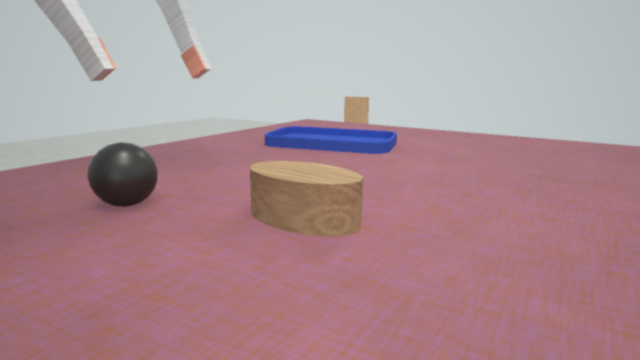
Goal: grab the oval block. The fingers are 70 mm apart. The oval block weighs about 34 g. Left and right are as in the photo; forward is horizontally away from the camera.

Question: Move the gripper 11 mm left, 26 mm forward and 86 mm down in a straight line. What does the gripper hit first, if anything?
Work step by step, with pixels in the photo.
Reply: Path of the gripper's tip: [159, 74] to [167, 201]
Height above the table: 75 mm to -11 mm
After 38 mm, a finger hits the ball at [110, 146].
Answer: The ball
